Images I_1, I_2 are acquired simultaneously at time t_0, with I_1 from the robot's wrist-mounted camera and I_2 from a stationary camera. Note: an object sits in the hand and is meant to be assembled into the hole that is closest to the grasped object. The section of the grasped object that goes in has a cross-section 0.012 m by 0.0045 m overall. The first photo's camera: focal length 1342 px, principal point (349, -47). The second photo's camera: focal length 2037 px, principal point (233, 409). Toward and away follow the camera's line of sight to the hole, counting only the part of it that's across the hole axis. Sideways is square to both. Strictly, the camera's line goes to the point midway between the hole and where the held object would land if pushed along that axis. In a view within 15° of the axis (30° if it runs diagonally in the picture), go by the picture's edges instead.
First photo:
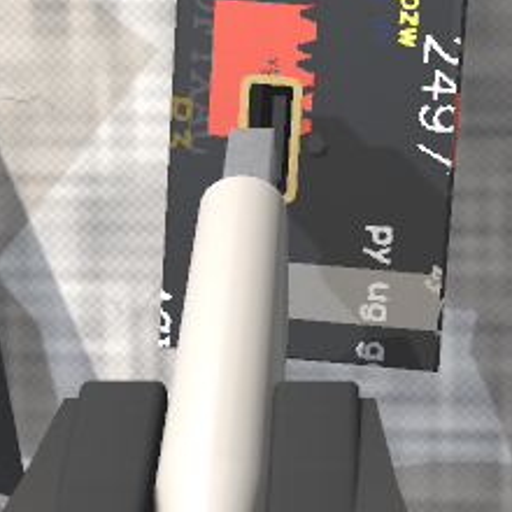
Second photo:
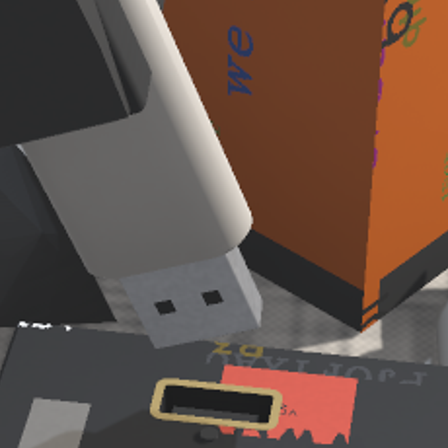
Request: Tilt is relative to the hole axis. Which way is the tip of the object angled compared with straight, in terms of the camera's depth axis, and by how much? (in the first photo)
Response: Toward the camera, 17°
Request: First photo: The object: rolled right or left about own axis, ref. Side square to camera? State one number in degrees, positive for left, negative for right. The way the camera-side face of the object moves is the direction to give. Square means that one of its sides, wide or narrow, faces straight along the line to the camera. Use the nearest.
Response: 7
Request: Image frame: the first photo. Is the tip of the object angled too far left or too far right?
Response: Too far left
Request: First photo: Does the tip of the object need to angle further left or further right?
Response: Further right
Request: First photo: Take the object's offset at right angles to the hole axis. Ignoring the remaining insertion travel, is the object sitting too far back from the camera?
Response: Yes.
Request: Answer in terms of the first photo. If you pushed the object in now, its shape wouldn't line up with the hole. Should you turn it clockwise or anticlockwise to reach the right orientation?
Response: Turn it clockwise.
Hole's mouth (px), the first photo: (268, 139)
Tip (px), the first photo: (253, 175)
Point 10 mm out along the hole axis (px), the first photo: (256, 164)
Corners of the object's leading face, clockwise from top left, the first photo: (229, 126), (274, 126), (277, 223), (233, 223)
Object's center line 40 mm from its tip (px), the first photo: (219, 497)
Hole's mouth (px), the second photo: (216, 404)
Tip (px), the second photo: (209, 325)
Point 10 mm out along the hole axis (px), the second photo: (217, 335)
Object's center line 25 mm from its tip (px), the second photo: (123, 149)
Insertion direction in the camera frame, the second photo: [-0.01, 0.74, 0.68]
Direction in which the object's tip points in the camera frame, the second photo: [0.33, 0.67, 0.66]
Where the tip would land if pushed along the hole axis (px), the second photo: (208, 403)
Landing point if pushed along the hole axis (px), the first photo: (267, 146)
